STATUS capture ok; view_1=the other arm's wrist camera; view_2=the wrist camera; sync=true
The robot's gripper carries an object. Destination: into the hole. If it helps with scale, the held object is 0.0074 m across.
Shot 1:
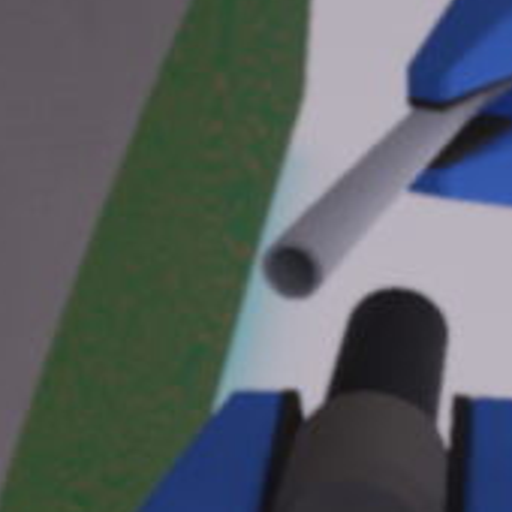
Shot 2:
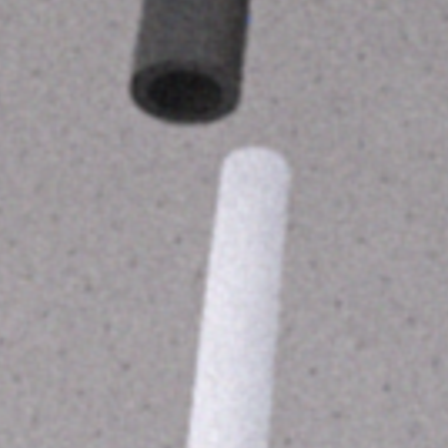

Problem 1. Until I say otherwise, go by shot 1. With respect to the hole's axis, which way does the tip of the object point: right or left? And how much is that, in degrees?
11 degrees left
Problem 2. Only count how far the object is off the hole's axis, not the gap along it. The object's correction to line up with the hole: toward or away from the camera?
Away
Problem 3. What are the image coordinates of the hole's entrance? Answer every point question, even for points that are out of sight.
[397, 333]
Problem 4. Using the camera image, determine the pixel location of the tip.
[291, 270]
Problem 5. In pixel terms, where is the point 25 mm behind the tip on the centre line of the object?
[362, 195]
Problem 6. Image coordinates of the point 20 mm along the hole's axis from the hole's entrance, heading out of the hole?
[412, 263]
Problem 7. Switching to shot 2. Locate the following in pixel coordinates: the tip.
[256, 171]
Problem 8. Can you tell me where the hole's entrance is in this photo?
[185, 93]
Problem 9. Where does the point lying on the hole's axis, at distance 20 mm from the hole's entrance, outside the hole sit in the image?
[166, 257]
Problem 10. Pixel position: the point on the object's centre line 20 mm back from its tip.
[241, 310]
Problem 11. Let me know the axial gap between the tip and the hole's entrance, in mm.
1.7
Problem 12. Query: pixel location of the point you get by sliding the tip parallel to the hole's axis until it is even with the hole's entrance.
[257, 158]
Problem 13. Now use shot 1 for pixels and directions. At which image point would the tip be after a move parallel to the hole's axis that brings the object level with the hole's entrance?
[288, 276]
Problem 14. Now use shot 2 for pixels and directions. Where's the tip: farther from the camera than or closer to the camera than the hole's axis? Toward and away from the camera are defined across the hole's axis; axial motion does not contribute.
Farther
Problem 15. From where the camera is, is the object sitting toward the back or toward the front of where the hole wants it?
back
